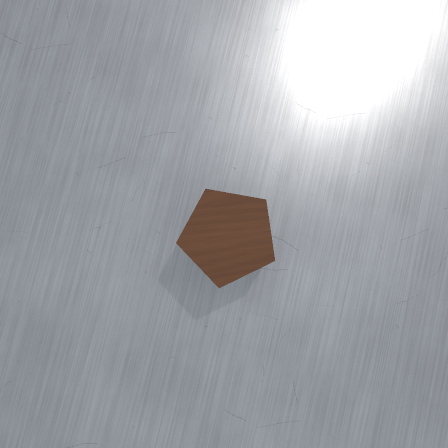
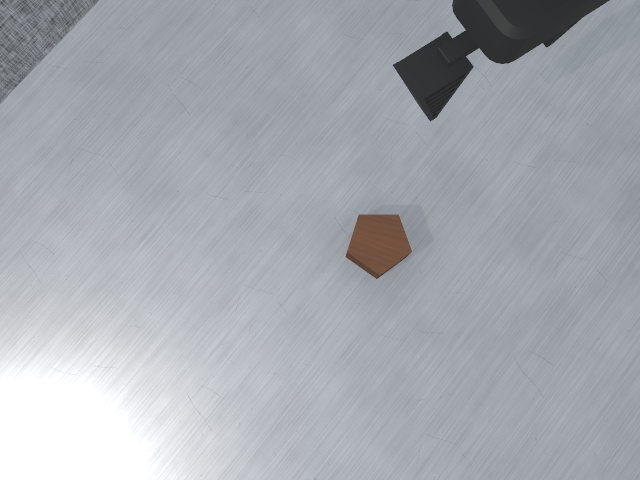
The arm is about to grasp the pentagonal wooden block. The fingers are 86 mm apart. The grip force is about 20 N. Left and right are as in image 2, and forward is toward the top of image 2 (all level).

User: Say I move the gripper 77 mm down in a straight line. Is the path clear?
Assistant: Yes
